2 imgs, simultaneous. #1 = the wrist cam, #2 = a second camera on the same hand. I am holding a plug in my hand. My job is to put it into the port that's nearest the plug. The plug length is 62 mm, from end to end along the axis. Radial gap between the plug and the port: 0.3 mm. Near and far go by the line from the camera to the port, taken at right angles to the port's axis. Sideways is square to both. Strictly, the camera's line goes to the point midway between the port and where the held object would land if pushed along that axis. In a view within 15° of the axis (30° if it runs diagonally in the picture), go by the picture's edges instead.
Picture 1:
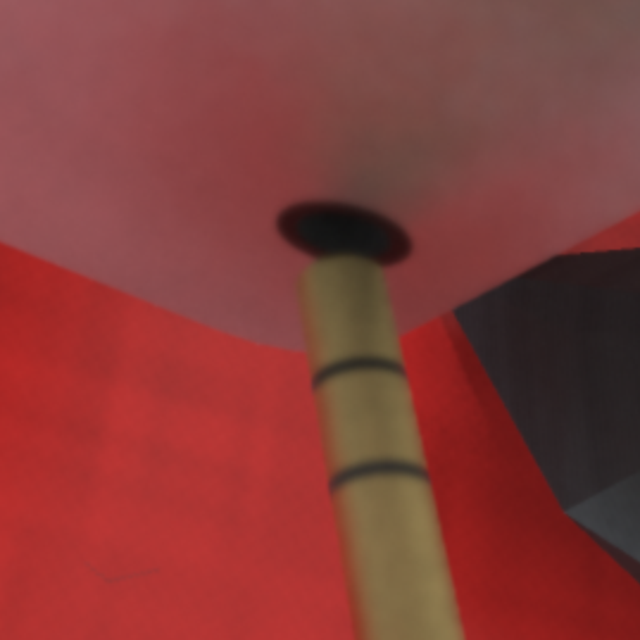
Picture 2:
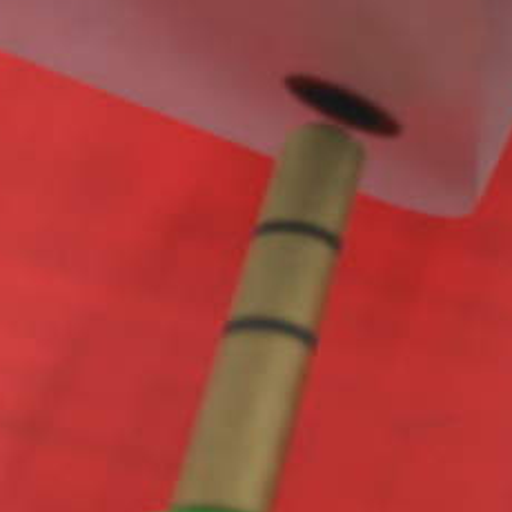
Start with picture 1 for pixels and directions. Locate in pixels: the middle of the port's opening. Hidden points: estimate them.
(343, 235)
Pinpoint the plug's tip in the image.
(337, 270)
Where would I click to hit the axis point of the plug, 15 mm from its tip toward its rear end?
(374, 459)
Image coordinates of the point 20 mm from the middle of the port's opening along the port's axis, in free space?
(289, 491)
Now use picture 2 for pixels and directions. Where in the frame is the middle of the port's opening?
(343, 106)
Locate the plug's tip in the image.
(327, 139)
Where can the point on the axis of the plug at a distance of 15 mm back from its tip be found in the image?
(276, 316)
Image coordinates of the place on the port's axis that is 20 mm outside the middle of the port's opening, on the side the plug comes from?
(212, 346)
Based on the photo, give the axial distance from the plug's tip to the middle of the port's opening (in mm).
2.9
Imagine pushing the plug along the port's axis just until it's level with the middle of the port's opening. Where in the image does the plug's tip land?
(344, 107)
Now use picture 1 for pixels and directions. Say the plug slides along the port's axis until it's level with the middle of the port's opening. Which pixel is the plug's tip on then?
(344, 236)
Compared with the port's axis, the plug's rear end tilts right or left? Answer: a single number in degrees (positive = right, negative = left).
19
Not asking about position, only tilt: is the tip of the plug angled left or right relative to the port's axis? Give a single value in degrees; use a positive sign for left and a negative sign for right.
19
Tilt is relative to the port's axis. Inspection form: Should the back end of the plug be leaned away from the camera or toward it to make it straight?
The back end should be leaned 8° away from the camera.
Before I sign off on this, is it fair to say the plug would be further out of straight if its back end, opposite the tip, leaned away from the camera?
No
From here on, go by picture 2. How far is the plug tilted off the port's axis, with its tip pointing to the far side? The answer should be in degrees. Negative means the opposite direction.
17
